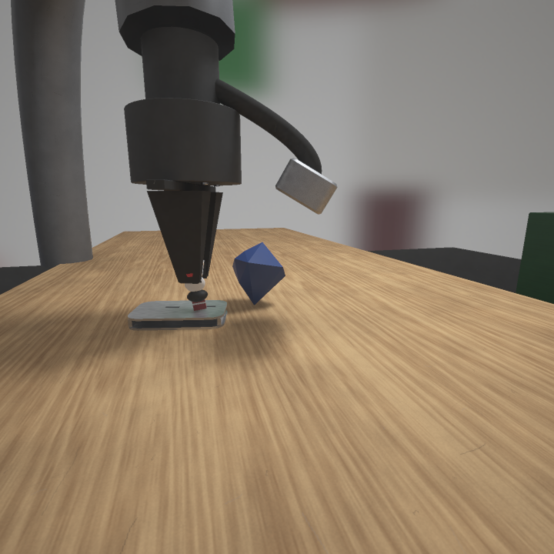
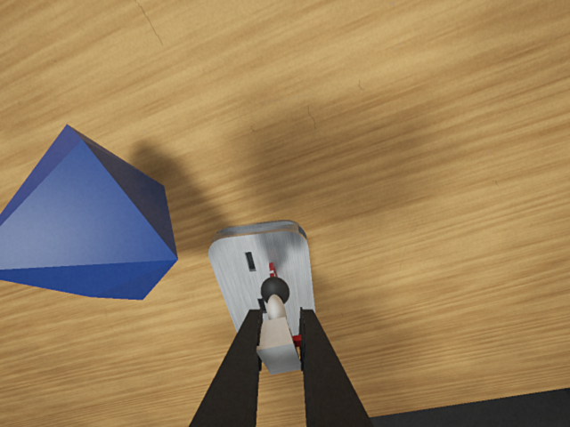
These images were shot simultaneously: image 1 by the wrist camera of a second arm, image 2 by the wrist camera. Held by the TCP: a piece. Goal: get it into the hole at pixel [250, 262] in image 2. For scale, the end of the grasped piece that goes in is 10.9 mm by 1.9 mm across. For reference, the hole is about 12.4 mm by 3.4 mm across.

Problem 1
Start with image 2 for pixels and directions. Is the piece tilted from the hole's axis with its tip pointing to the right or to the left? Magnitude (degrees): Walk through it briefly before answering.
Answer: Tip at (273,269)
30 mm back along its center line: (278,329)
If it were straight, that would be at (271,324)
The difference has a component of 8.3 px to the right
At about 2.62 px/mm, that's 8.3 / 2.62 = 3.2 mm
Its back end leans asin(3.2 / 30) = 6° that way, so its tip points to the left
Answer: 6 deg left
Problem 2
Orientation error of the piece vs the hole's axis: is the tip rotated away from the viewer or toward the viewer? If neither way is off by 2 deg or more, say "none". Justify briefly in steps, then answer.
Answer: If it were straight, the piece would be seen about 43° from end-on
It's seen about 50° from end-on
Its back end leans 50 - 43 = 7° away from the viewer, so its tip points toward the viewer
Answer: Toward
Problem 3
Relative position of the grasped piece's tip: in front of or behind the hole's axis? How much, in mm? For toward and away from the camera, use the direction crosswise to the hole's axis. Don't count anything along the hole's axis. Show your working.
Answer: Image 2: tip at (273,269), hole at (250,262)
Image 1: tip at (200,309), hole at (208,306)
Let g be the gap along the axis, d the offset away from image 2's camera, and s the offset to the right in image 2
s ≈ 11.3 mm
In image 2 it looks 1.9 mm out along the axis: 0.66 g + 0.75 d - 0.05 s = 1.9
In image 1 it looks -2.0 mm out along the axis: 0.95 g + 0.12 d - 0.28 s = -2.0
Solving: g = 0.9 mm, d = 2.5 mm
Answer: 2.5 mm behind
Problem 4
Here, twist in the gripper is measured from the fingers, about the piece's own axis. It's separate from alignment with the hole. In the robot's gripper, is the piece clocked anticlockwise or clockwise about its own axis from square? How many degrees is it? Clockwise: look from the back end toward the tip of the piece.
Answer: 12 deg anticlockwise
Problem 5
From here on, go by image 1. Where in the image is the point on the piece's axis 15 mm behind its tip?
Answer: (196,293)
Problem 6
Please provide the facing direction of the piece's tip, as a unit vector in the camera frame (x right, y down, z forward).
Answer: [0.13, 0.95, 0.30]
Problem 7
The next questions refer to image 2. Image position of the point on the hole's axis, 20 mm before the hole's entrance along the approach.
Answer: (245,294)
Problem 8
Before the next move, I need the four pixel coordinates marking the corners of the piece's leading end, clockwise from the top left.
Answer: (269,262), (272,262), (277,275), (273,276)
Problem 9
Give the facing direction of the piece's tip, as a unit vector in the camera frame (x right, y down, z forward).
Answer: [-0.09, -0.60, 0.79]
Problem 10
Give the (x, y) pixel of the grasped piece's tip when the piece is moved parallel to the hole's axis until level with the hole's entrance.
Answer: (273,268)
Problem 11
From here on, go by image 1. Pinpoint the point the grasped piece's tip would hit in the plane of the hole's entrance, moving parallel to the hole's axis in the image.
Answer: (200,310)
